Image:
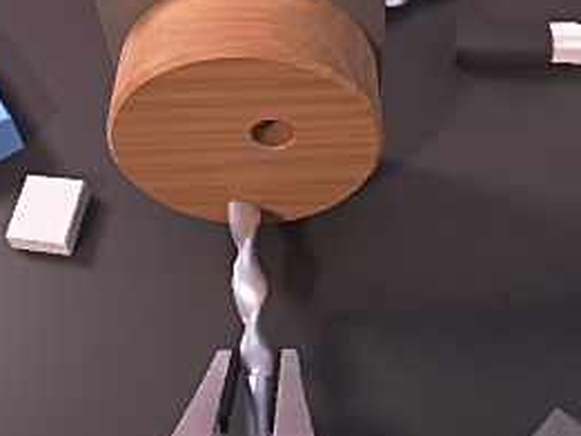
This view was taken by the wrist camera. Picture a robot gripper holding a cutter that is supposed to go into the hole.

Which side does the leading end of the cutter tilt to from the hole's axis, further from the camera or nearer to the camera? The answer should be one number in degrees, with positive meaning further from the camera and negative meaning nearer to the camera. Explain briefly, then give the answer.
If it were straight, the cutter would be seen about 56° from end-on
It's seen about 56° from end-on
Its back end leans 56 - 56 = 0°
Answer: 0

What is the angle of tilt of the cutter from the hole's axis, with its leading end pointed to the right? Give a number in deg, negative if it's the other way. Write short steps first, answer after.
Leading end at (243, 206)
50 mm back along its center line: (260, 393)
If it were straight, that would be at (235, 394)
The difference has a component of 24.6 px to the right
At about 4.66 px/mm, that's 24.6 / 4.66 = 5.3 mm
Its back end leans asin(5.3 / 50) = 6° that way, so its leading end points to the left
Answer: -6

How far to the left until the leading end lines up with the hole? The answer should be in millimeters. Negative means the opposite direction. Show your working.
Leading end at (243, 206), hole at (272, 135)
Gap along the axis ≈ 0.5 mm
Pushed straight in, it lands at (243, 204)
Its miss has a component of 27.0 px to the left
Scale that way ≈ 4.23 px/mm
Offset = 27.0 / 4.23 = 6.4 mm
Answer: -6.4

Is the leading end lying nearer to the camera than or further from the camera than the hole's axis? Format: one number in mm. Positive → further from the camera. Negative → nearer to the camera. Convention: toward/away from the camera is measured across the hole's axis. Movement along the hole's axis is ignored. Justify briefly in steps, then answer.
Leading end at (243, 206), hole at (272, 135)
Gap along the axis ≈ 0.5 mm
Pushed straight in, it lands at (243, 204)
Its miss has a component of 69.9 px further from the camera
Scale that way ≈ 2.51 px/mm
Offset = 69.9 / 2.51 = 27.8 mm
Answer: +27.8

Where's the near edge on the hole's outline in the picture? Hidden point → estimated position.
(273, 121)

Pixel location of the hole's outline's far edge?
(272, 148)

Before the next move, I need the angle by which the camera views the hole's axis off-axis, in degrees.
51 degrees

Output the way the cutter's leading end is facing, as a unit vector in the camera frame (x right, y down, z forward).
[-0.11, -0.68, 0.72]

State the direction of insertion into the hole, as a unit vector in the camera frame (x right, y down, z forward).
[-0.01, -0.69, 0.72]
